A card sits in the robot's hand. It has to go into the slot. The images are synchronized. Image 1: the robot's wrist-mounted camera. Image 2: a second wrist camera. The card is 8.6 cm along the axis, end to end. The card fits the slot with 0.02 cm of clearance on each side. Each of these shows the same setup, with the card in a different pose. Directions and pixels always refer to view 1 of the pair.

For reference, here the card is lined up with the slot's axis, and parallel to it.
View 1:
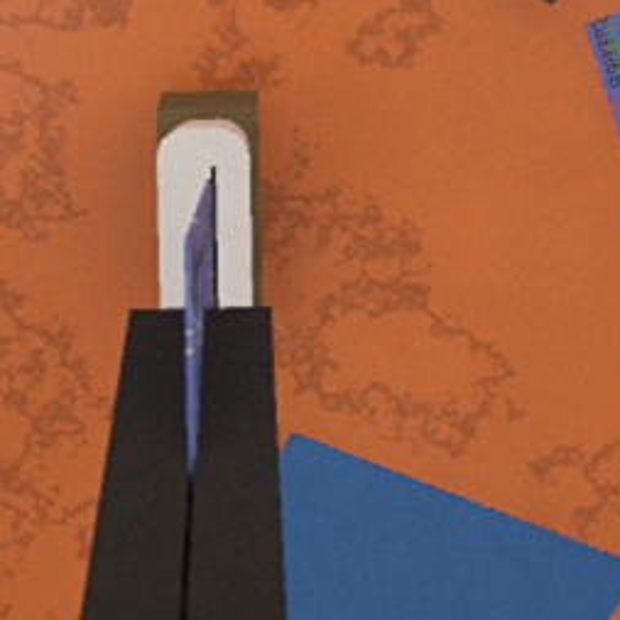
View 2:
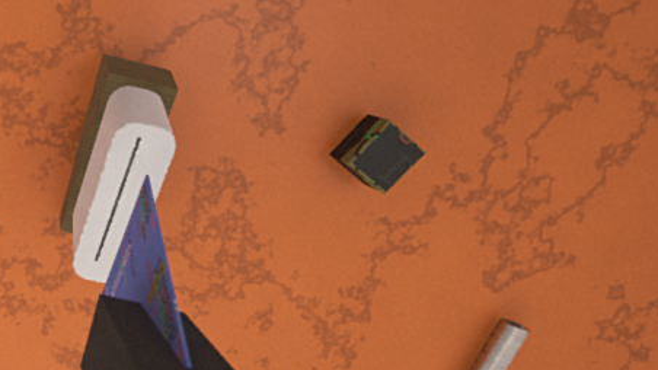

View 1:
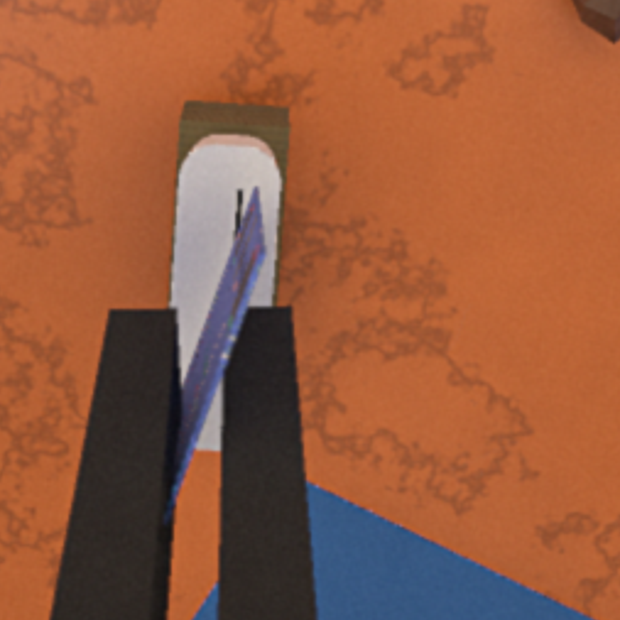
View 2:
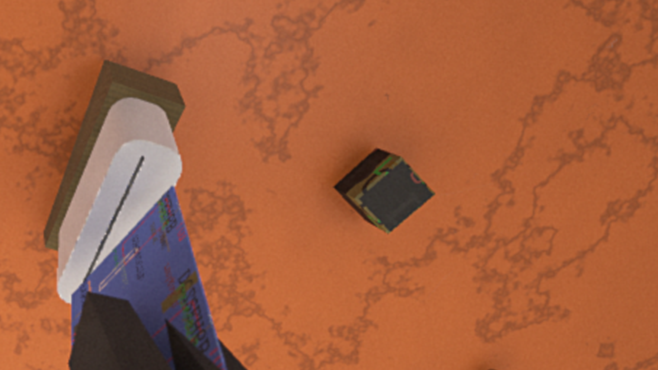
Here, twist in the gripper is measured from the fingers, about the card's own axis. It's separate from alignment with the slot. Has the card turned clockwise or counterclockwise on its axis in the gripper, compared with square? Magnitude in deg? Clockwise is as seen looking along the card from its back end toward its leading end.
Clockwise, 21°

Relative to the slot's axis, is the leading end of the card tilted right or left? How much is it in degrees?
0°

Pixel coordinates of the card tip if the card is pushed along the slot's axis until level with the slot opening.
(215, 296)

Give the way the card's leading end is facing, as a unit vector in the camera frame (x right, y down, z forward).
[-0.01, -0.07, 1.00]

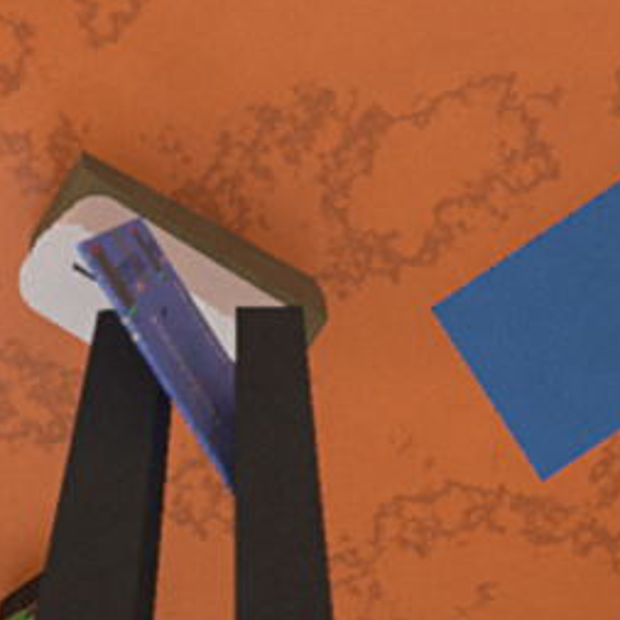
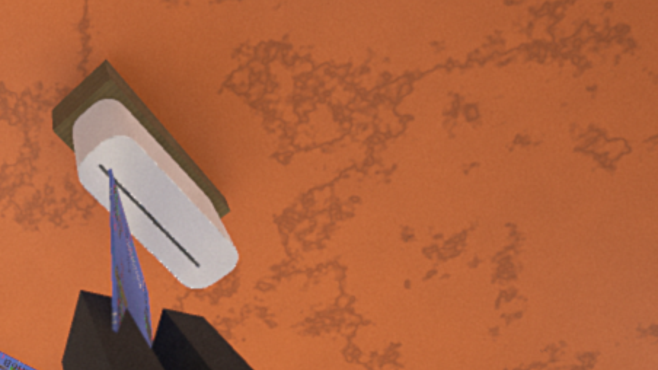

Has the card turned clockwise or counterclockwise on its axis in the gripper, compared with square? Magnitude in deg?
Counterclockwise, 31°

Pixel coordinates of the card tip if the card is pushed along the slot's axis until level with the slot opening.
(207, 311)

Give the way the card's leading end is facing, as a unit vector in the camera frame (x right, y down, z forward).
[-0.01, 0.02, 1.00]

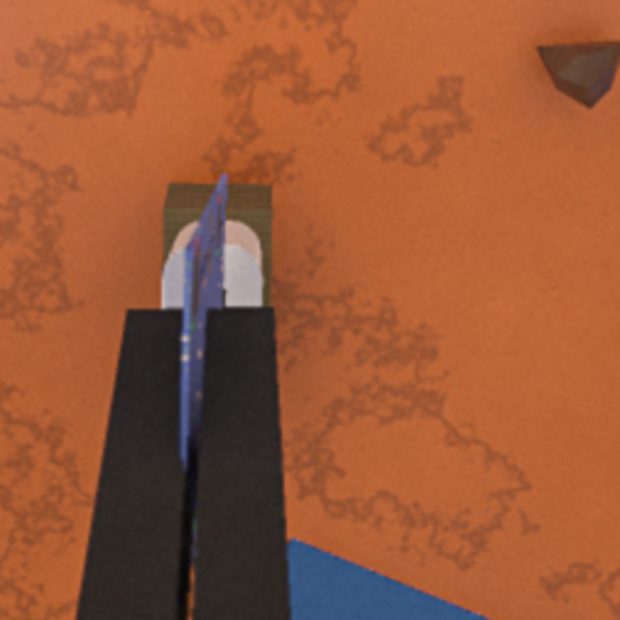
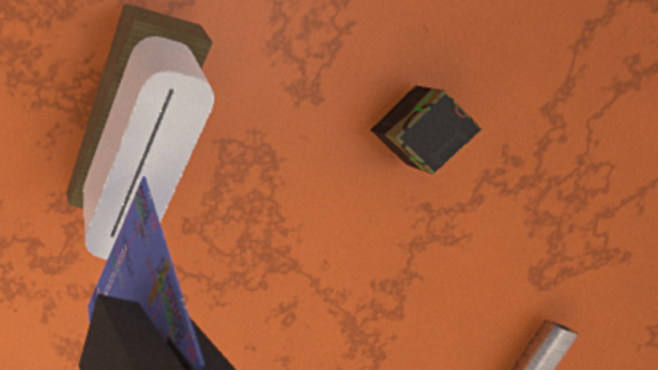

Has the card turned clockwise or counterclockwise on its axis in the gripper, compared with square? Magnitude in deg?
Clockwise, 3°

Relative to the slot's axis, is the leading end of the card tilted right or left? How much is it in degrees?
Right, 2°

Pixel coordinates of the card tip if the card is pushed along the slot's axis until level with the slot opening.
(221, 290)

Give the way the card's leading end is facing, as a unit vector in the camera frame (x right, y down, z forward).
[0.03, -0.09, 1.00]

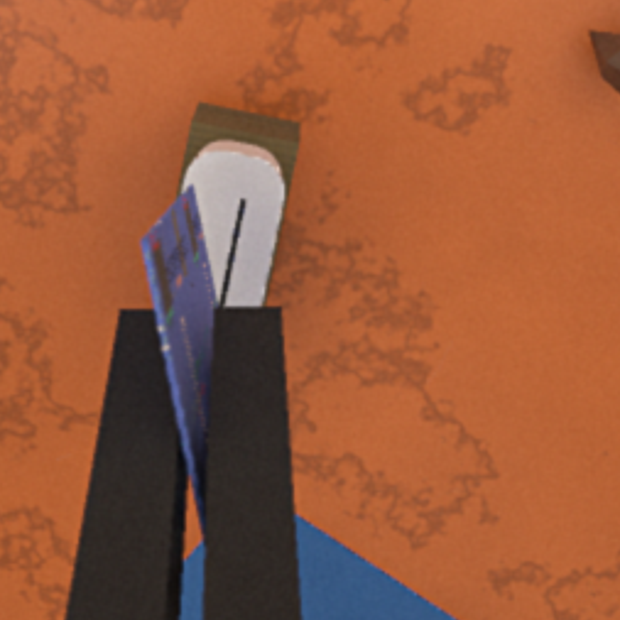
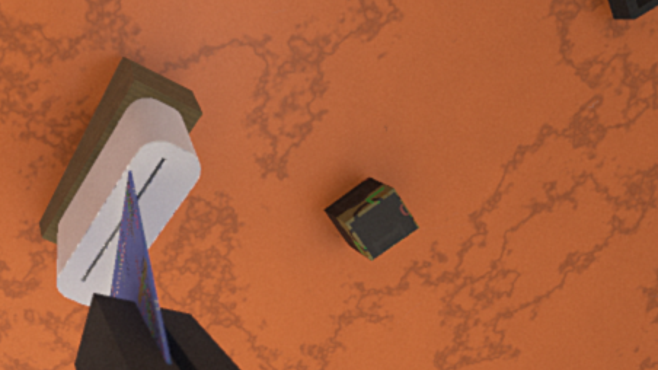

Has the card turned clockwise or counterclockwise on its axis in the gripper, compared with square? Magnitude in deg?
Counterclockwise, 10°

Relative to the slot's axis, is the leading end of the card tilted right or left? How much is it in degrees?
Right, 1°

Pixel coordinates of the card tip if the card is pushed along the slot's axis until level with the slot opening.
(217, 299)

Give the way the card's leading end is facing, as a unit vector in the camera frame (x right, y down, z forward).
[0.02, -0.06, 1.00]
